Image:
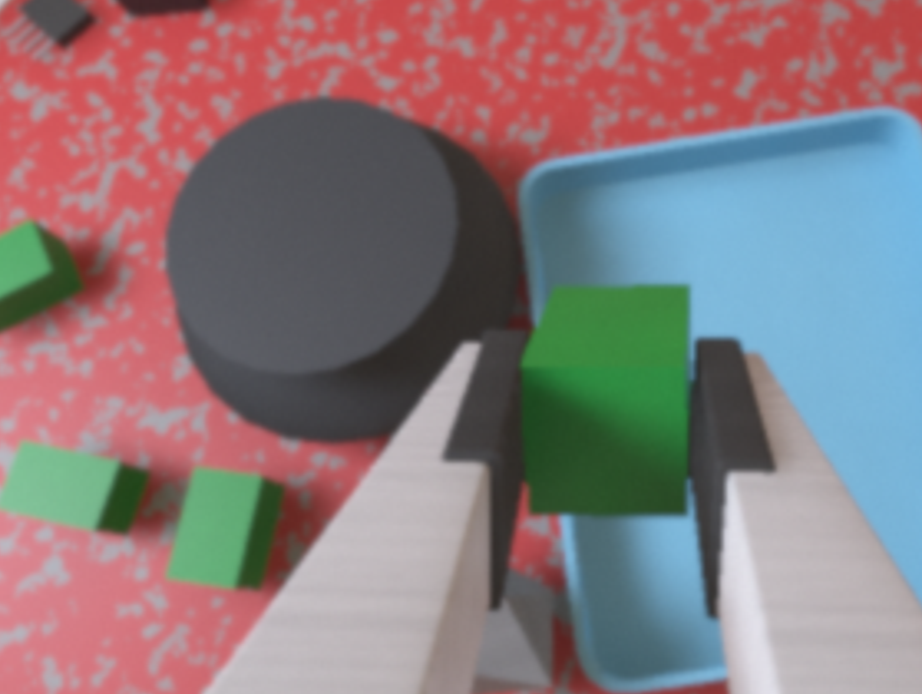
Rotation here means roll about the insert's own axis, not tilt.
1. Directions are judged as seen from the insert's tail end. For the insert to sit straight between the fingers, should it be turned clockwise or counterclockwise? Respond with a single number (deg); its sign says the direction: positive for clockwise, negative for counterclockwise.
3.9

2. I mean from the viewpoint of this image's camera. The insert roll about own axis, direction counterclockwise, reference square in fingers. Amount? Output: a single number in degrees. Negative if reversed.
3.9
